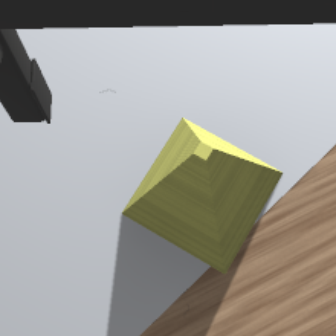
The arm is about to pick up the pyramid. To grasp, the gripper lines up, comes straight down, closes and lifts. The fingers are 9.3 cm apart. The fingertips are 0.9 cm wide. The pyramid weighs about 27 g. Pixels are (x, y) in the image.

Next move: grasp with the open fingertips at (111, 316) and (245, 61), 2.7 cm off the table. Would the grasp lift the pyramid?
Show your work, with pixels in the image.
Way in: clear.
The fingers overlap it by 2.0 cm from their tips.
Width at the pads: 1.9 cm
Once gripped, the pads press on it about 20° from head-on.
Weight: about 27 g
Center of mass: (203, 182), 0.4 cm horizontally from the middle of where it's gripped
The pads can hold that.
Answer: Yes.
